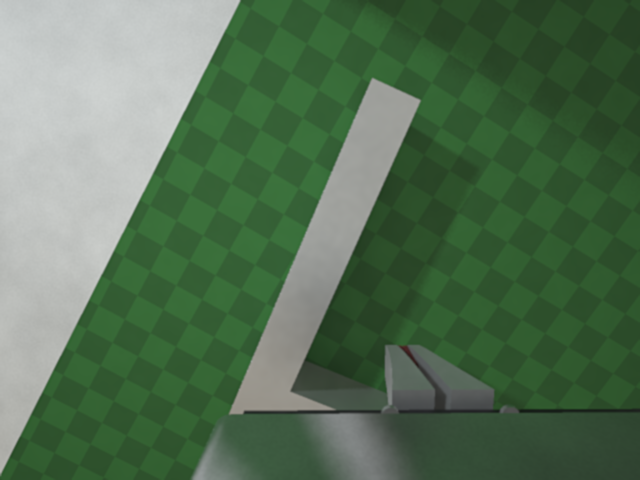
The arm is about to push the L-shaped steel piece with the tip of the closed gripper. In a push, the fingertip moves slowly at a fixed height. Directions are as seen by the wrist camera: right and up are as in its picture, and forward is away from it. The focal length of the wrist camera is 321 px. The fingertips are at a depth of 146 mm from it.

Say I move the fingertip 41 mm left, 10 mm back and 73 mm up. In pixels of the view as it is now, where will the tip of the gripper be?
[309, 195]

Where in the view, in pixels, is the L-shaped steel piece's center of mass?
[332, 316]

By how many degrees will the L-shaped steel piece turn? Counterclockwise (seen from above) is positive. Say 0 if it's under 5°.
18
